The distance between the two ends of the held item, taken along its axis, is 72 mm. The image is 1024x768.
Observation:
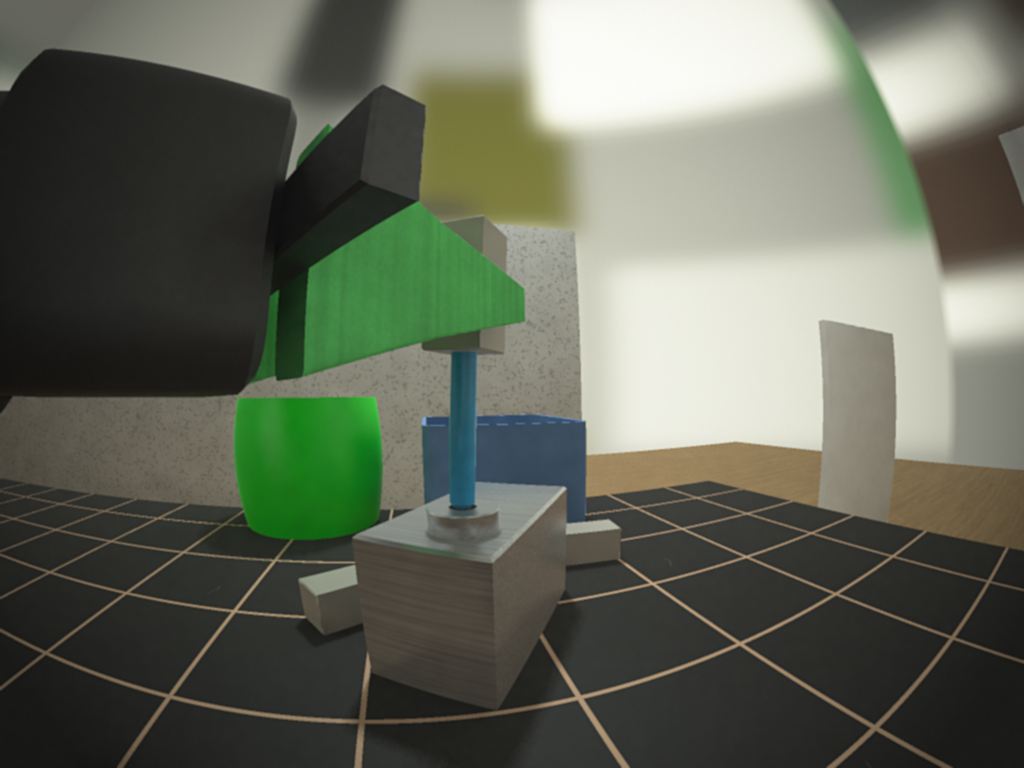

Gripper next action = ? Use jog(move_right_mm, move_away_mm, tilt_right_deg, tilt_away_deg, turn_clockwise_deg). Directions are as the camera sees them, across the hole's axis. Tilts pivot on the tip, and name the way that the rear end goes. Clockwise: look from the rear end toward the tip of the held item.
jog(0.0, 0.0, -2, 2, 0)

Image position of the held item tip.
(462, 505)

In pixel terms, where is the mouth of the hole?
(462, 506)

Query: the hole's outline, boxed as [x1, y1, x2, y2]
[448, 503, 476, 510]

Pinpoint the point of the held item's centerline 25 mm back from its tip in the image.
(463, 408)

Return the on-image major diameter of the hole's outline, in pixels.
28

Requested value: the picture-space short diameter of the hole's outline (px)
7

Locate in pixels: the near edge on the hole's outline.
(462, 510)

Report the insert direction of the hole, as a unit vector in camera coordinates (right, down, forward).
[0.02, 1.00, -0.02]

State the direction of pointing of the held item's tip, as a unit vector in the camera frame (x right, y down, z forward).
[-0.02, 1.00, 0.01]

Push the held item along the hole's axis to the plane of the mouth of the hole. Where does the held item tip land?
(462, 506)

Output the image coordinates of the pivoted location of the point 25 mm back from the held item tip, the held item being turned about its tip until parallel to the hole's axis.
(459, 408)

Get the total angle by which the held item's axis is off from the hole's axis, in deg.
3
